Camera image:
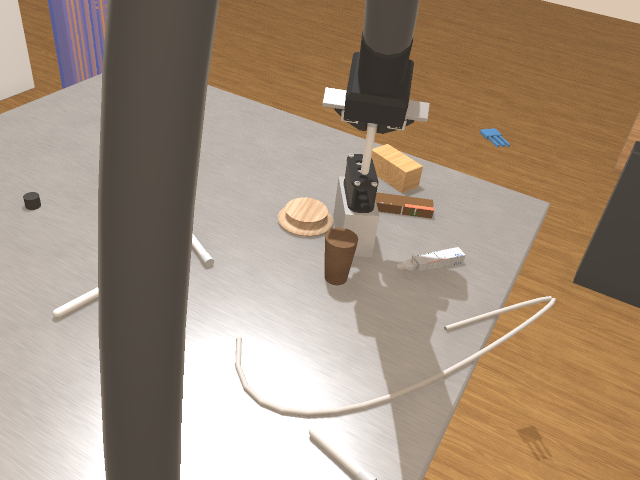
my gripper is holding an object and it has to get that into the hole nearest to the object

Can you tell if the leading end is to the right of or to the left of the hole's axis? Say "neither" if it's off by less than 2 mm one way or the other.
neither
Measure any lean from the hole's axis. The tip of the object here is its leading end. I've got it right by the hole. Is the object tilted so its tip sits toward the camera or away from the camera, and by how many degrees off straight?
Tip toward the camera, 7°
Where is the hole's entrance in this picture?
(363, 177)
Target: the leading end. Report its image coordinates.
(364, 174)
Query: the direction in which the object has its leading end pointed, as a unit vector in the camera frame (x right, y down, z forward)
[-0.12, 0.86, 0.50]
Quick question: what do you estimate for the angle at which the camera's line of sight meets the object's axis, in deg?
66°
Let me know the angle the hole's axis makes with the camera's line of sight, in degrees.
59°
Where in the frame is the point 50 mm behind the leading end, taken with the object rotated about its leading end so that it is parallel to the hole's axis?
(371, 132)
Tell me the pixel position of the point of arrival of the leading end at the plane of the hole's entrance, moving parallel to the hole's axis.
(363, 177)
